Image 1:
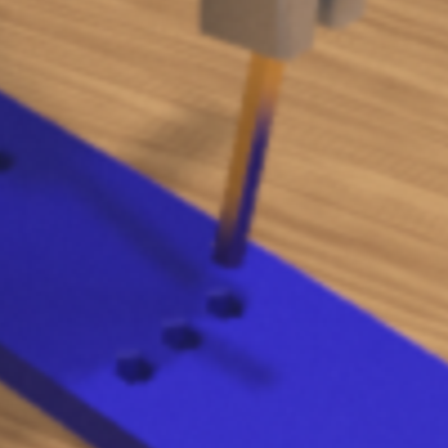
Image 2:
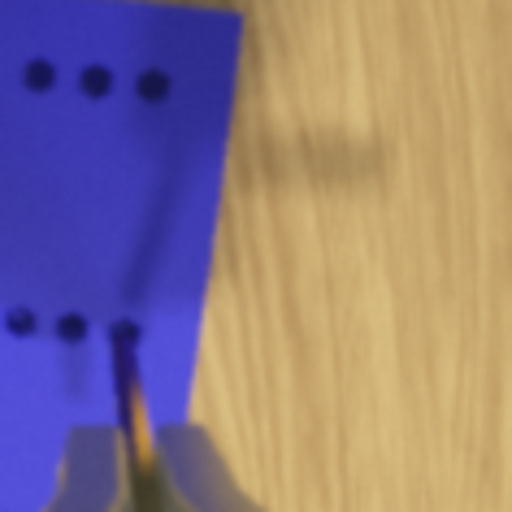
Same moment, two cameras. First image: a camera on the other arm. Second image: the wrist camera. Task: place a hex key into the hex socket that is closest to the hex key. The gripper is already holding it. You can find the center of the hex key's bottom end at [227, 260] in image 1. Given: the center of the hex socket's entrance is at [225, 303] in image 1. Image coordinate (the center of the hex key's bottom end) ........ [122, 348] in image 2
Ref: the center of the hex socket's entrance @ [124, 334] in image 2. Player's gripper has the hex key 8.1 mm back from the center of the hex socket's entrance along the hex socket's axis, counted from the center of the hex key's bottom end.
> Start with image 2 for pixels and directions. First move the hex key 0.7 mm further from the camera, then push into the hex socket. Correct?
No. Tilt the hex key's tail end 5° to the left, pivoting on its tip. Roll it 5° clockwise, as seen from its tail end. Then make that move, and push it straight in.
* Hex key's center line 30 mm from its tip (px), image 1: [262, 85]
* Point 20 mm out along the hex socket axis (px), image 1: [240, 197]
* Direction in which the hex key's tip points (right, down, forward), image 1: [-0.07, 0.70, 0.71]
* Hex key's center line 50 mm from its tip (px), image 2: [142, 495]
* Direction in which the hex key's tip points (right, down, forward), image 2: [0.00, -0.39, 0.92]
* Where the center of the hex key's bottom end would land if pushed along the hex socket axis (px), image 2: [123, 331]
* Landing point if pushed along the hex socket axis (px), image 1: [221, 302]
